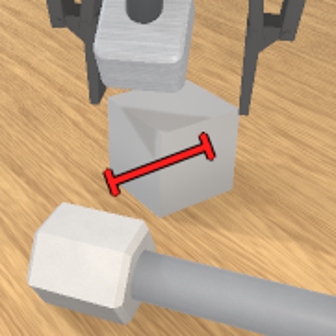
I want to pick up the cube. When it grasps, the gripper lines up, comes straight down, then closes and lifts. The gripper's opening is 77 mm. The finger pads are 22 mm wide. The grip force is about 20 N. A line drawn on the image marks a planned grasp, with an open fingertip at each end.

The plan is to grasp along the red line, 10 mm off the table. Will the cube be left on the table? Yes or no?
No
